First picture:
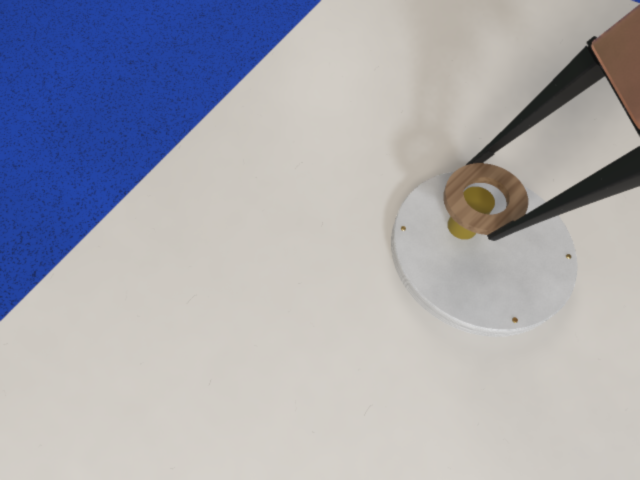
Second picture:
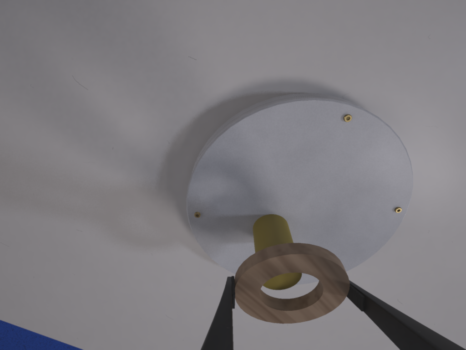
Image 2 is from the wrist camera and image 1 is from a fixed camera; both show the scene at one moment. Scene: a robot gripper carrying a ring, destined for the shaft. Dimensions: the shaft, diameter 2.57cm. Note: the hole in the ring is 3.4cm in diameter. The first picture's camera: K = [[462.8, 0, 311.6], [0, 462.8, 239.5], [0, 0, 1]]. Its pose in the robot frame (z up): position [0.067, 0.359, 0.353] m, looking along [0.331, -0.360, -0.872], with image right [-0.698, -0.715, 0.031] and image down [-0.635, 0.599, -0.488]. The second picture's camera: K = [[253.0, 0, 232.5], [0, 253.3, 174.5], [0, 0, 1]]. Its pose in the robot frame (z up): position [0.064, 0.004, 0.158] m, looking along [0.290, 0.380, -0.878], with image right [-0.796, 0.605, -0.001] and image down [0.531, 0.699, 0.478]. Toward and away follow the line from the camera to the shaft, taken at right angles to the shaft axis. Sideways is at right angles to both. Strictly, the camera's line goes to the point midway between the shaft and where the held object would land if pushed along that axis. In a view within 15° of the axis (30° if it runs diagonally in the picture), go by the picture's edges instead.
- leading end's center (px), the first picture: (483, 200)
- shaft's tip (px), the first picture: (478, 199)
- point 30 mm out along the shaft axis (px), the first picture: (492, 176)
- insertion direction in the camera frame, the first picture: [-0.03, 0.49, 0.87]
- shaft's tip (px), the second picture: (279, 275)
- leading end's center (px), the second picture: (288, 280)
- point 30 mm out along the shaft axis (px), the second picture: (289, 327)
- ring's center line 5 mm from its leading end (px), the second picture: (290, 289)
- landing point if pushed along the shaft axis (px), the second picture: (287, 274)
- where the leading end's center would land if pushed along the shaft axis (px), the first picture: (481, 204)

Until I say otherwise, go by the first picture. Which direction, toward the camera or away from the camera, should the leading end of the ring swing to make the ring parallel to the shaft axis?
toward

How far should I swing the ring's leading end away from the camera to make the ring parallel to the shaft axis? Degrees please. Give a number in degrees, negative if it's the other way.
-2.2

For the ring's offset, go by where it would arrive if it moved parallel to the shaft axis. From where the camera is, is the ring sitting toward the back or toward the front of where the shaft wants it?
front

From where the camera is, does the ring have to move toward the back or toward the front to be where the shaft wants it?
back
